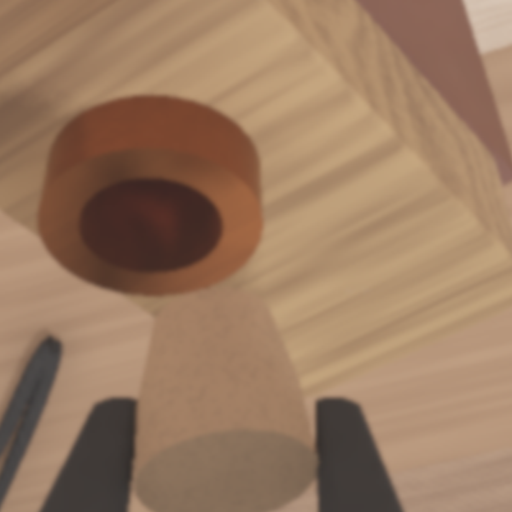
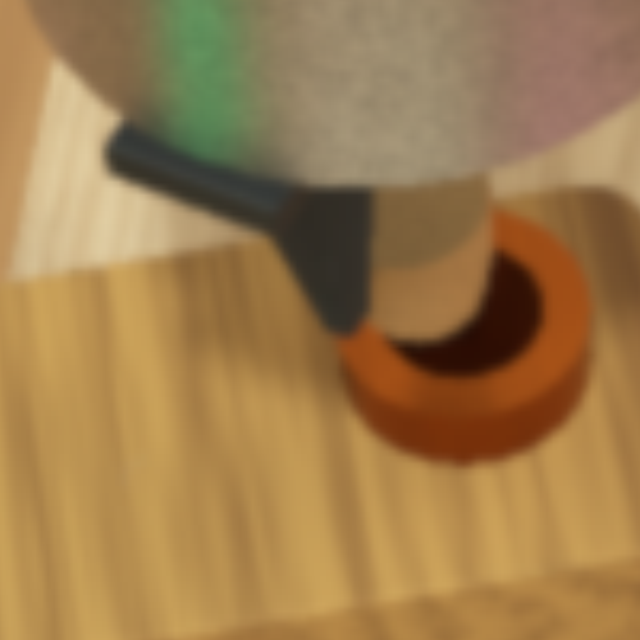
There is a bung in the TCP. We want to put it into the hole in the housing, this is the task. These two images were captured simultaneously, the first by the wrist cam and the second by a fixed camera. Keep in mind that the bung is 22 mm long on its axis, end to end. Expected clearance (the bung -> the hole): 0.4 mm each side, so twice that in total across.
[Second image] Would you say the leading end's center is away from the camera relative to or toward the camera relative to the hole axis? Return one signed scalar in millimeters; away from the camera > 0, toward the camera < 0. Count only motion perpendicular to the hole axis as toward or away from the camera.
-8
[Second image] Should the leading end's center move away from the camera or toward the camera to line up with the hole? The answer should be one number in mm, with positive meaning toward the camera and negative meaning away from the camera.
-8
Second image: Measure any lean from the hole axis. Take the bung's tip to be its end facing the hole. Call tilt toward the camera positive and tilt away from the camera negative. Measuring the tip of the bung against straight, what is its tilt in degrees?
-4°
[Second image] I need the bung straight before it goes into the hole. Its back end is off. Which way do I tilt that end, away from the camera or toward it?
Away from the camera.
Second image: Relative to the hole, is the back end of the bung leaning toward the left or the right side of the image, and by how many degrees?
Toward the left side, 3 degrees
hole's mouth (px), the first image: [151, 227]
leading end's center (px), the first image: [213, 325]
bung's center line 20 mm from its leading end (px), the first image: [225, 461]
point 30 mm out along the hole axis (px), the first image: [138, 406]
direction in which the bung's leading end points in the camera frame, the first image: [-0.13, -0.63, 0.76]
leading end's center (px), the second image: [419, 285]
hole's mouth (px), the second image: [462, 310]
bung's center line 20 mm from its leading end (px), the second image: [403, 202]
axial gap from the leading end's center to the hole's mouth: 18 mm
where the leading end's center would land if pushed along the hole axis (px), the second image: [428, 363]
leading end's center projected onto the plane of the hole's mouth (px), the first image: [213, 226]
